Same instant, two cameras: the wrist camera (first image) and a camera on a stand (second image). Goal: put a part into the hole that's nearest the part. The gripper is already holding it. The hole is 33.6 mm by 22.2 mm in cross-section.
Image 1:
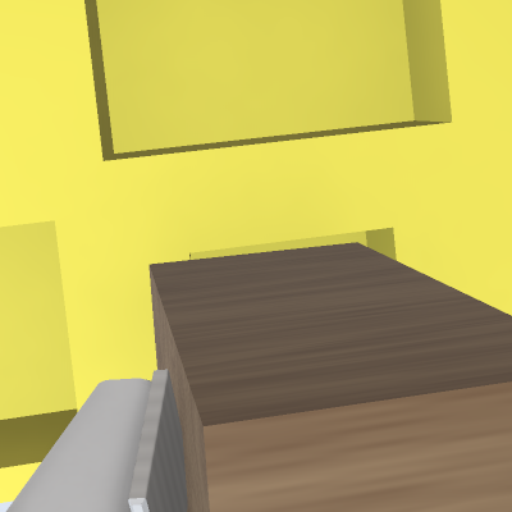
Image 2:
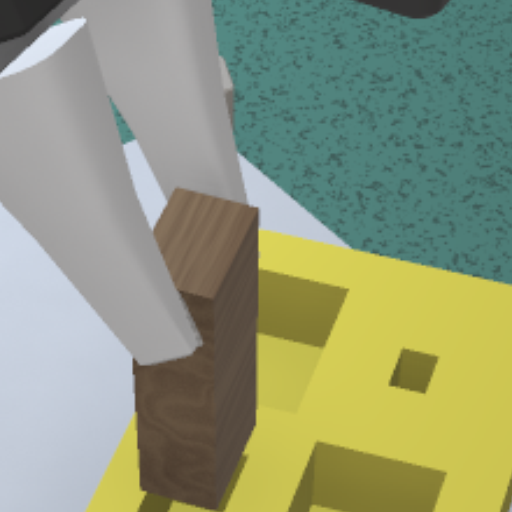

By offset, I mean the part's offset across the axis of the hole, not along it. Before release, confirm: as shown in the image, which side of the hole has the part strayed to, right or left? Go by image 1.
Left
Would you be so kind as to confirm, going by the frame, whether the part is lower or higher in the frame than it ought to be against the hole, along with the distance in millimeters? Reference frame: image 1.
Lower, 0.9 mm
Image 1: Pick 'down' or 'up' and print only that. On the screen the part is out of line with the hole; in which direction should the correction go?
up
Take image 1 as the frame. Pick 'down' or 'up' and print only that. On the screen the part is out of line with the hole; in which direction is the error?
down
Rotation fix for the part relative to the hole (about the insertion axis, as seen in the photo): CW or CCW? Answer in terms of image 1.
CCW
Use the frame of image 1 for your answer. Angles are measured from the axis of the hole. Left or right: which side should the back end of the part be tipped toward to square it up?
Left
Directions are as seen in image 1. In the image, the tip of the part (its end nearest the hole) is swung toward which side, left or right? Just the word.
left
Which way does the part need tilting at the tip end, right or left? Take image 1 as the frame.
Right
